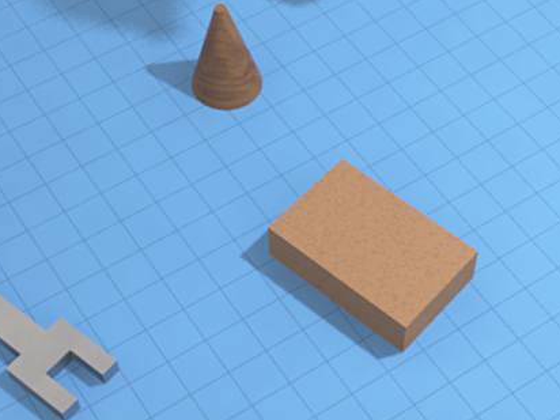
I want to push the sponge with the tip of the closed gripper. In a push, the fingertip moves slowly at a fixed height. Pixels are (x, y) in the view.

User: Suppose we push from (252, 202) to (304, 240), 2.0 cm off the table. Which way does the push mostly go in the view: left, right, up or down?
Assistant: right

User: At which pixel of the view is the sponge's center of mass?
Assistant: (371, 252)

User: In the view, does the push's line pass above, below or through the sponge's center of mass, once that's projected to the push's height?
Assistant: Below it

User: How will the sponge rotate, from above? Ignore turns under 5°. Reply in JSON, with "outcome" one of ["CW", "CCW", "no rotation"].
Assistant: {"outcome": "CCW"}
